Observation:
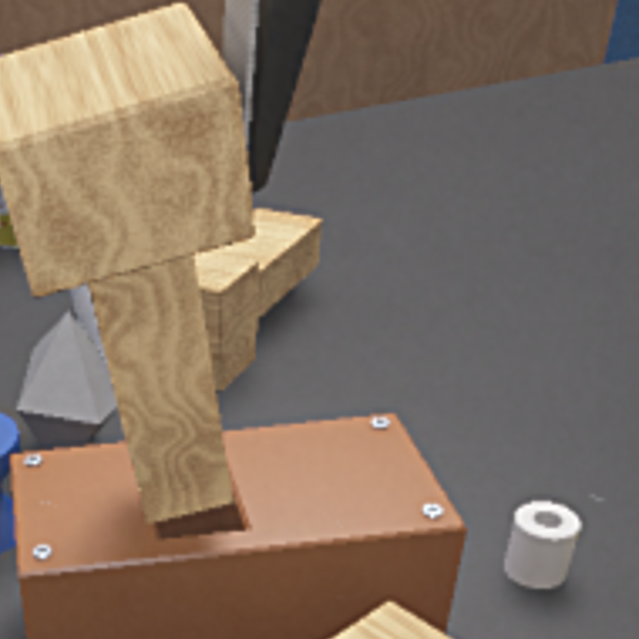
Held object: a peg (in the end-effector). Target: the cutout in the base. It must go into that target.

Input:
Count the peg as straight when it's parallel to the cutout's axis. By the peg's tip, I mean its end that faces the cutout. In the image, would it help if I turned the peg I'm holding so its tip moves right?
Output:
No
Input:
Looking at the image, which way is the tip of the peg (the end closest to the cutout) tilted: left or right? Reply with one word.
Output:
right
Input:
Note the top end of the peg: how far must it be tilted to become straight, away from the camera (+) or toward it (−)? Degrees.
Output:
7°
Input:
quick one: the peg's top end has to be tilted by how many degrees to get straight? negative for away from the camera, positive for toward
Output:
-7°
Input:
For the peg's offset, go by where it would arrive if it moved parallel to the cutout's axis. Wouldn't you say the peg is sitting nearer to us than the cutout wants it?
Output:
Yes
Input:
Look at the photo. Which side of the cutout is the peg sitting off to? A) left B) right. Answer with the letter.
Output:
A
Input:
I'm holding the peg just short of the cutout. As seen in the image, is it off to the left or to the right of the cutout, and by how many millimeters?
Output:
To the left, 3.2 mm
